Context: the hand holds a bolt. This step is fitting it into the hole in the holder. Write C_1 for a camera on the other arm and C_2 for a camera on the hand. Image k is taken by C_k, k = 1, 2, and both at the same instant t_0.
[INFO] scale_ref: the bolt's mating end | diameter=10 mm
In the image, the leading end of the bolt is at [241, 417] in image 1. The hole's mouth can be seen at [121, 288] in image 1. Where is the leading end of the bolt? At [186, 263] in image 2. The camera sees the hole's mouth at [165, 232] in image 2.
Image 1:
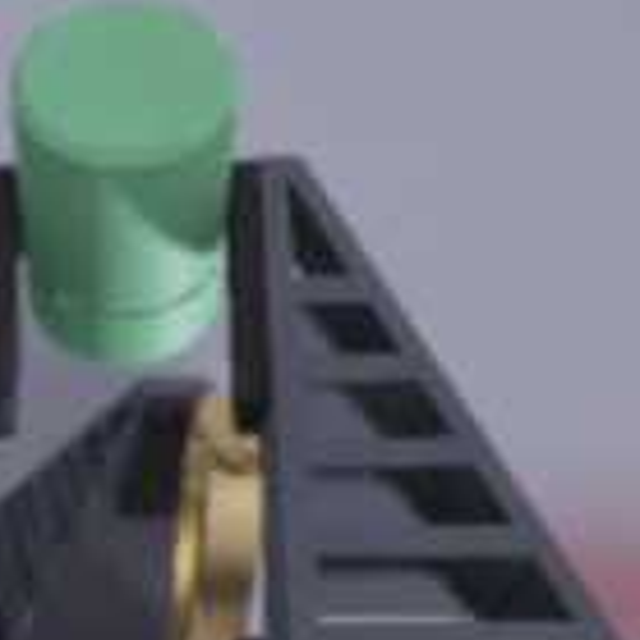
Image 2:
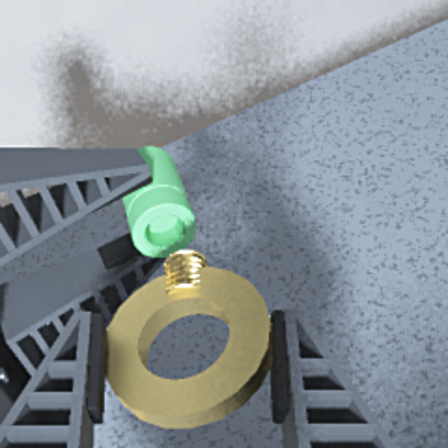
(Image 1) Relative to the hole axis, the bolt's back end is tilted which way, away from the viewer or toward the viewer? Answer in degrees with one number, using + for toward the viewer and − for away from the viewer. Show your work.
Tip at [241, 417]
30 mm back along its center line: [201, 584]
If it were straight, that would be at [224, 536]
The difference has a component of 53.6 px toward the viewer
At about 7.3 px/mm, that's 53.6 / 7.3 = 7.3 mm
Its back end leans asin(7.3 / 30) = 14° that way, so its tip points away from the viewer
Answer: +14
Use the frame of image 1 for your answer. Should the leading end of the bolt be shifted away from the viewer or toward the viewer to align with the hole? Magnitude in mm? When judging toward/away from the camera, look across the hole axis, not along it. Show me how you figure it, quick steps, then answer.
Image 1: tip at [241, 417], hole at [121, 288]
Image 2: tip at [186, 263], hole at [165, 232]
Let g be the gap along the axis, d the offset away from image 1's camera, and s the offset to the right in image 1
s ≈ 12.9 mm
In image 1 it looks 14.2 mm out along the axis: 0.57 g - 0.82 d + 0.06 s = 14.2
In image 2 it looks 2.5 mm across the axis (right is positive): 0.99 d - 0.12 s = 2.5
Solving: g = 29.4 mm, d = 4.1 mm
Answer: toward, 4.1 mm
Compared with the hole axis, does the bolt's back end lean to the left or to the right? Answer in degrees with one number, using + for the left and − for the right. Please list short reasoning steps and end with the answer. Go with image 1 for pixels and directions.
Tip at [241, 417]
30 mm back along its center line: [201, 584]
If it were straight, that would be at [224, 536]
The difference has a component of 20.0 px to the left
At about 8.14 px/mm, that's 20.0 / 8.14 = 2.5 mm
Its back end leans asin(2.5 / 30) = 5° that way, so its tip points to the right
Answer: +5
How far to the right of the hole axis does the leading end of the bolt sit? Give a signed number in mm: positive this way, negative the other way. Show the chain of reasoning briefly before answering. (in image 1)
Tip at [241, 417], hole at [121, 288]
Gap along the axis ≈ 29.2 mm
Pushed straight in, it lands at [264, 261]
Its miss has a component of 140.0 px to the right
Scale that way ≈ 10.86 px/mm
Offset = 140.0 / 10.86 = 12.9 mm
Answer: +12.9
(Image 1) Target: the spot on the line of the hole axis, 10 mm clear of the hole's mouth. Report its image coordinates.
[121, 345]
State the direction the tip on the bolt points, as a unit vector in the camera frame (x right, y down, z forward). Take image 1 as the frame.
[0.05, -0.71, -0.70]
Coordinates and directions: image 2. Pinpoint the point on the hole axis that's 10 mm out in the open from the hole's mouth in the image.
[172, 256]
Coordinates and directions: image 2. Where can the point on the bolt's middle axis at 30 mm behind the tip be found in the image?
[187, 379]
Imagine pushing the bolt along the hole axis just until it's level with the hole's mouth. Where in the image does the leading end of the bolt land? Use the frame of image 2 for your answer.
[161, 189]
